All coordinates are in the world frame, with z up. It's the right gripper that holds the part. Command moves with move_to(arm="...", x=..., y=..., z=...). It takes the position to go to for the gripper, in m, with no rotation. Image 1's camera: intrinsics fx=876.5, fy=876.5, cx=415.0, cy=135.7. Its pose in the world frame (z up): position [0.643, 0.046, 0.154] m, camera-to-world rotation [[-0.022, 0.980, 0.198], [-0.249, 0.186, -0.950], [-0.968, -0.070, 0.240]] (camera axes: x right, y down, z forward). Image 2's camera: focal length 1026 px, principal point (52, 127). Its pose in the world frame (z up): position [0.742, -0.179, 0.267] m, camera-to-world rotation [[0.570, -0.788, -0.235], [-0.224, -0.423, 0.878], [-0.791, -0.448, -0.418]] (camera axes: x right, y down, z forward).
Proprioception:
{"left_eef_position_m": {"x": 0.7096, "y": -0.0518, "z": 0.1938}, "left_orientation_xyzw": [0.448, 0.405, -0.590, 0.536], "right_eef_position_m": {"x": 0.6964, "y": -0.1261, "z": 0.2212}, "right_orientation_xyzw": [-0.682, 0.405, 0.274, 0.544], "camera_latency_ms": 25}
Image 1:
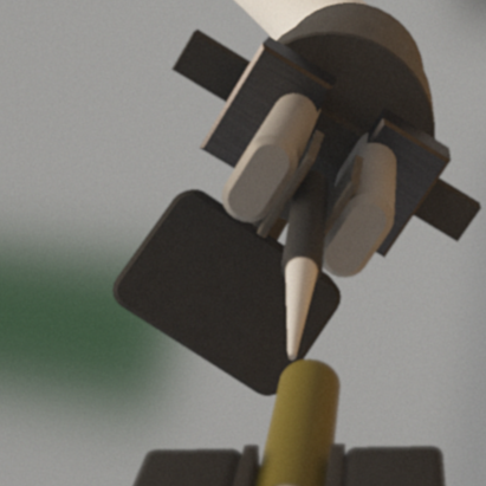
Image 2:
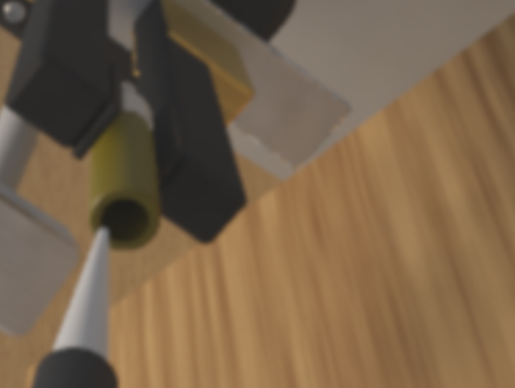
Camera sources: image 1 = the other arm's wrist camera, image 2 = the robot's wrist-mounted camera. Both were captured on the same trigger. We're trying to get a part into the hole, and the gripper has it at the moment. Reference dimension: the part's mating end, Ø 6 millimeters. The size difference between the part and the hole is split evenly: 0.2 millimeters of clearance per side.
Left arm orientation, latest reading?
[0.448, 0.405, -0.590, 0.536]
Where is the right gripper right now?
{"x": 0.6964, "y": -0.1261, "z": 0.2212}
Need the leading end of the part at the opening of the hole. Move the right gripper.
move_to(arm="right", x=0.6964, y=-0.1182, z=0.2150)
